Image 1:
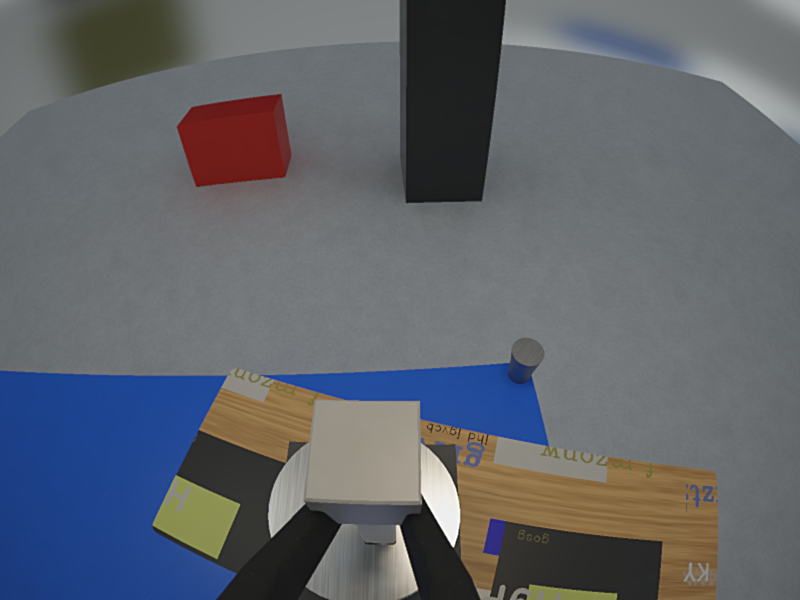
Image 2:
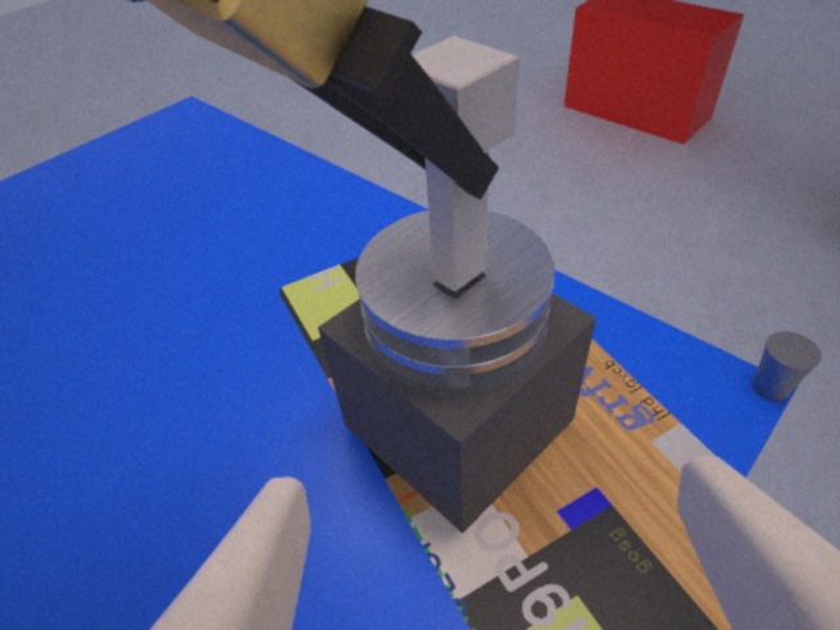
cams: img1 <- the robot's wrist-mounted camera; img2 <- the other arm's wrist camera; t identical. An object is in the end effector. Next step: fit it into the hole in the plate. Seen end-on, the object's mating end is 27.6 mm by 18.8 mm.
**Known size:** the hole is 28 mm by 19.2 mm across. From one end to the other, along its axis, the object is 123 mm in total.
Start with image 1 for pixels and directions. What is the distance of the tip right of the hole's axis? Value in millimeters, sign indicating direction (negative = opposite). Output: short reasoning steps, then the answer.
Tip at (380, 521), hole at (380, 522)
Gap along the axis ≈ 4.6 mm
Pushed straight in, it lands at (380, 522)
Its miss has a component of 0.0 px right
Scale that way ≈ 1.66 px/mm
Offset = 0.0 / 1.66 = 0.0 mm
Final answer: 0.0
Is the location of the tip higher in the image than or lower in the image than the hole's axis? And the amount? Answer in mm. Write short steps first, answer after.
Tip at (380, 521), hole at (380, 522)
Gap along the axis ≈ 4.6 mm
Pushed straight in, it lands at (380, 522)
Its miss has a component of 0.1 px up in the image
Scale that way ≈ 1.56 px/mm
Offset = 0.1 / 1.56 = 0.1 mm
Final answer: higher, 0.1 mm
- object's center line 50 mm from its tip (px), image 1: (375, 501)
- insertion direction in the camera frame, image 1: [0.00, 0.65, 0.76]
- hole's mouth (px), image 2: (459, 279)
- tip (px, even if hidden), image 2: (459, 273)
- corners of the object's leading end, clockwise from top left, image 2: (434, 278), (463, 257), (484, 269), (454, 291)
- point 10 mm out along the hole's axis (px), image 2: (459, 266)
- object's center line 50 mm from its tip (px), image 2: (458, 202)
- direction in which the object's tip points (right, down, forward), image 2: [0.06, 0.69, 0.72]
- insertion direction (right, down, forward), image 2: [0.06, 0.69, 0.72]
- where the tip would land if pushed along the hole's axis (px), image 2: (459, 279)
